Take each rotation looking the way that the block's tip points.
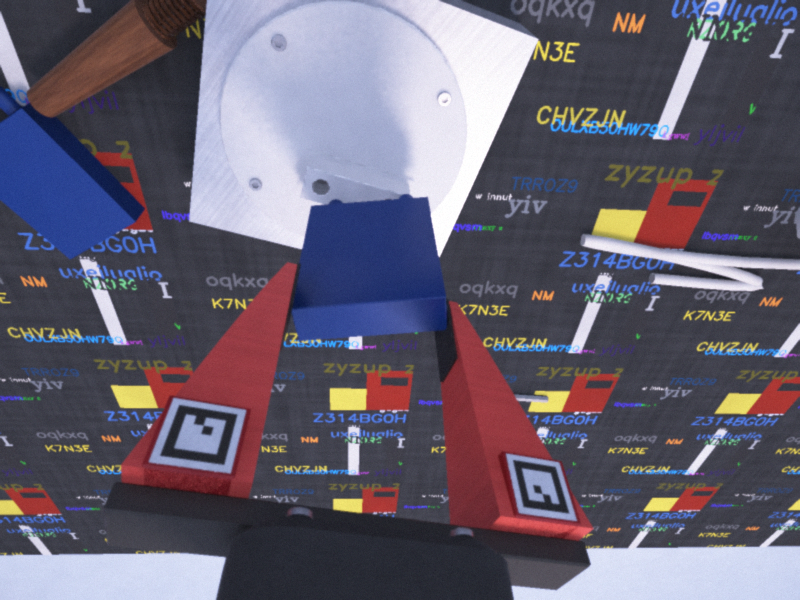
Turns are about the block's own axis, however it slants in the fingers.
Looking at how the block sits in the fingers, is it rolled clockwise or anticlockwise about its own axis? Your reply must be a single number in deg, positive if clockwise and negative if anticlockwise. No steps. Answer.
-22
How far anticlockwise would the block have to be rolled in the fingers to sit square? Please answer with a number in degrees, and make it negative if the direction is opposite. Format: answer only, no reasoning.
-22
